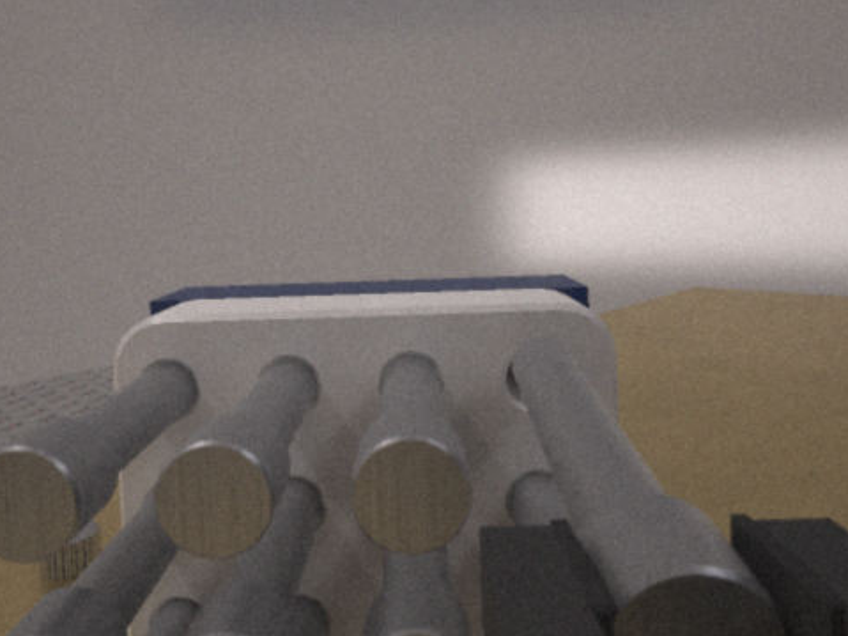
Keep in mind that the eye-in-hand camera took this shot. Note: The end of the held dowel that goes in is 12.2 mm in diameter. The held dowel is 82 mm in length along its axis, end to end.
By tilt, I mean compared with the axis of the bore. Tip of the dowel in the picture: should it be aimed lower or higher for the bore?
lower
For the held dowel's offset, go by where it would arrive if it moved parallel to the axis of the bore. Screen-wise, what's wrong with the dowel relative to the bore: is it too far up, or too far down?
It's too far up on the screen.
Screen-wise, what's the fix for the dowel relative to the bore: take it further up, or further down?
Take it further down on the screen.
